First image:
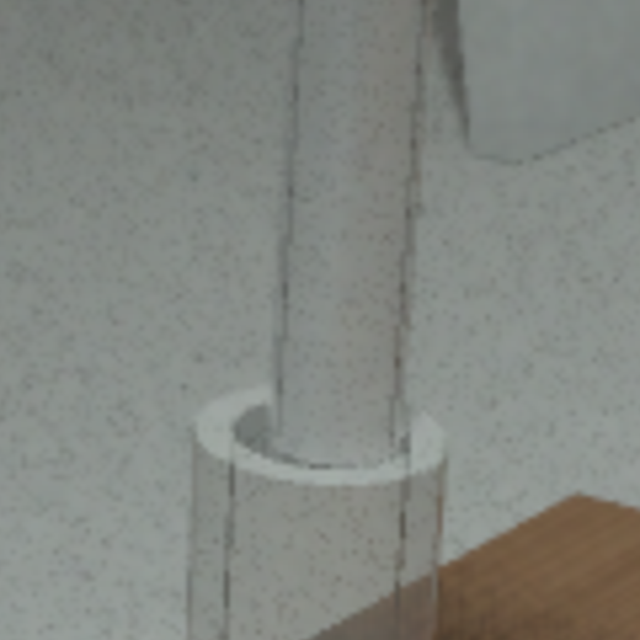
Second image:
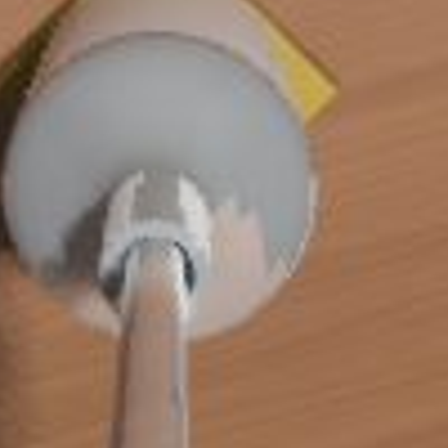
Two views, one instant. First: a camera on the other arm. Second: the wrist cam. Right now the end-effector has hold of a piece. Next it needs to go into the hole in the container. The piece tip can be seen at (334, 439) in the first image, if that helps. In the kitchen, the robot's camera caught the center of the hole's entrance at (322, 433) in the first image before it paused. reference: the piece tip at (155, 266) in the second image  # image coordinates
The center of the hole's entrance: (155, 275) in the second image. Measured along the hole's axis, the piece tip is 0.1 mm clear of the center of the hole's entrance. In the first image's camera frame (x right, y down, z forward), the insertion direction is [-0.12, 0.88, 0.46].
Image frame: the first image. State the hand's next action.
Move the piece 1.4 mm away from the camera. Then guide it straight in.
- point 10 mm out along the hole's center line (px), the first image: (329, 311)
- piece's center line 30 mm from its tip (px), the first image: (358, 56)
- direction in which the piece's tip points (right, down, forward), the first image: [-0.12, 0.88, 0.46]
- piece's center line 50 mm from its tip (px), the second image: (150, 385)
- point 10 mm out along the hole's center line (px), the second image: (154, 296)
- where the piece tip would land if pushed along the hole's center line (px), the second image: (155, 266)
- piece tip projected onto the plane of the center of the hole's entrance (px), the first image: (334, 441)

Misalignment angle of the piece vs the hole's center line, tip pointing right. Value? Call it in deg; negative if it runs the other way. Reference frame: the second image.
0.0
